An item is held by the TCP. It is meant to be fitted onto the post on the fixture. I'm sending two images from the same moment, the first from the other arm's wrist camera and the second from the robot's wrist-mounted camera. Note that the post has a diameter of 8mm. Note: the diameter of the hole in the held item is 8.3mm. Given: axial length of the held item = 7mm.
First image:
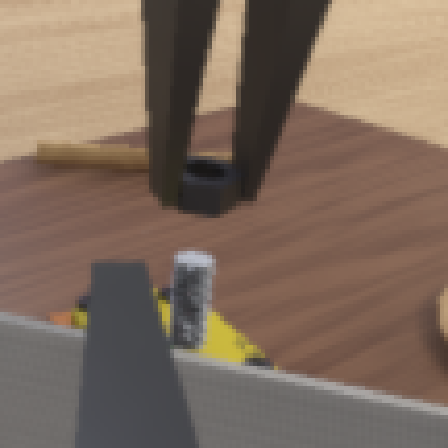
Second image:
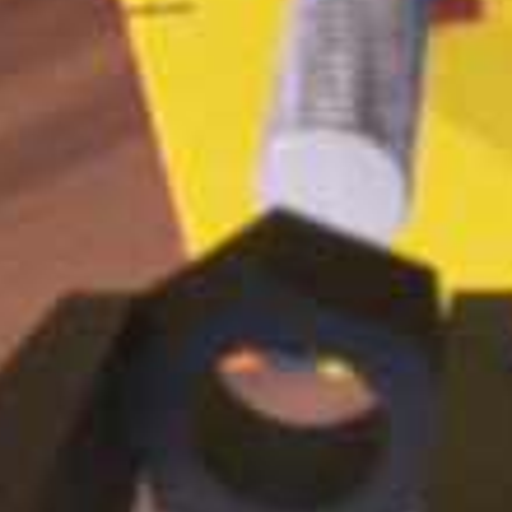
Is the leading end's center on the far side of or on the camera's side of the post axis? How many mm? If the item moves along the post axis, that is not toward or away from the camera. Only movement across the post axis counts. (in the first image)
0.0 mm
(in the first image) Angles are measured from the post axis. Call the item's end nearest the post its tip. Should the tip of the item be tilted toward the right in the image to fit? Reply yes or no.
yes
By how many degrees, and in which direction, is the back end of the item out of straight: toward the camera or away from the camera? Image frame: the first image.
7°, toward the camera
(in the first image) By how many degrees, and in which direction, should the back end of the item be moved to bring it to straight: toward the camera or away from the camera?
7°, away from the camera
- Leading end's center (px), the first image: (200, 201)
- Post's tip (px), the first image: (194, 258)
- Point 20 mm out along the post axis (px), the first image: (203, 161)
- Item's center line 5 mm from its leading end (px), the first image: (204, 178)
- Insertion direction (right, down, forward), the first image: [-0.08, 0.91, 0.41]
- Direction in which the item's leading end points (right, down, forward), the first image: [-0.13, 0.85, 0.51]
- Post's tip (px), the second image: (331, 194)
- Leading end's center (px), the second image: (306, 347)
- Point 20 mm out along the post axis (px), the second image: (289, 472)
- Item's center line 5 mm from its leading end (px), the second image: (292, 409)
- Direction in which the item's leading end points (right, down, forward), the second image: [0.01, -0.54, 0.84]
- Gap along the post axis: 11.9 mm
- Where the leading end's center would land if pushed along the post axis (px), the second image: (329, 193)
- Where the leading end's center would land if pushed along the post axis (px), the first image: (195, 258)
